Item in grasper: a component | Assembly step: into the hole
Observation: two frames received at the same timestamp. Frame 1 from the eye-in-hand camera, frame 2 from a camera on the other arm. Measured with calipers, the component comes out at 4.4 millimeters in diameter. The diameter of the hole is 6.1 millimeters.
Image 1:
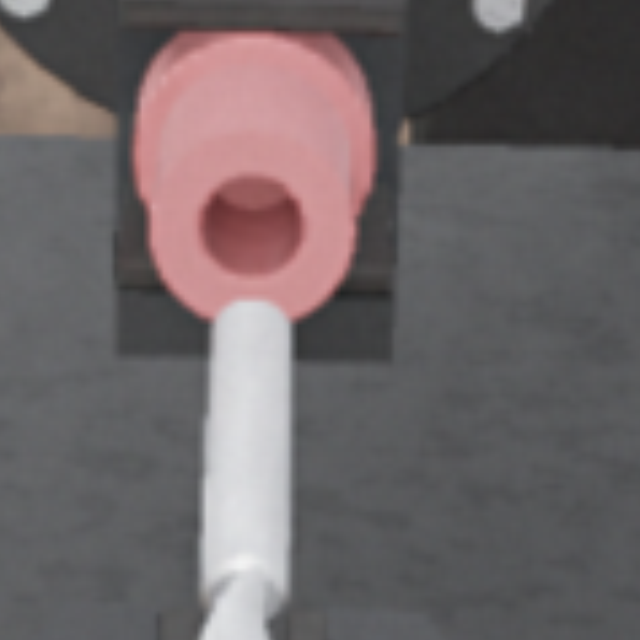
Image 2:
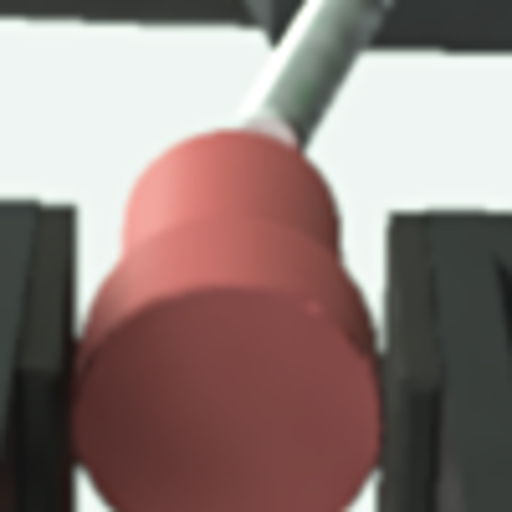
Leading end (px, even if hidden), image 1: (252, 330)
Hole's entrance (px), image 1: (252, 229)
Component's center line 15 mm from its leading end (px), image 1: (247, 477)
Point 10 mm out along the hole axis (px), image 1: (250, 281)
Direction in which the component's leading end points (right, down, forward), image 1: [0.00, -0.59, 0.81]
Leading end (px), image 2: (266, 145)
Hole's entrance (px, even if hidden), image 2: (232, 232)
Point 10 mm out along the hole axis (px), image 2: (233, 163)
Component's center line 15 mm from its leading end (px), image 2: (318, 58)
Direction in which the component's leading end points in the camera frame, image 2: [-0.21, 0.40, -0.89]
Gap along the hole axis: 13.2 mm
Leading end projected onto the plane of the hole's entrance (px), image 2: (266, 235)
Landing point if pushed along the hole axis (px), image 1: (253, 259)
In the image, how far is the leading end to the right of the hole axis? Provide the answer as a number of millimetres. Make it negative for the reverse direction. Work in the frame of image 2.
1.8
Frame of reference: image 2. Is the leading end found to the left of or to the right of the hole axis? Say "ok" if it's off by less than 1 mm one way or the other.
Right
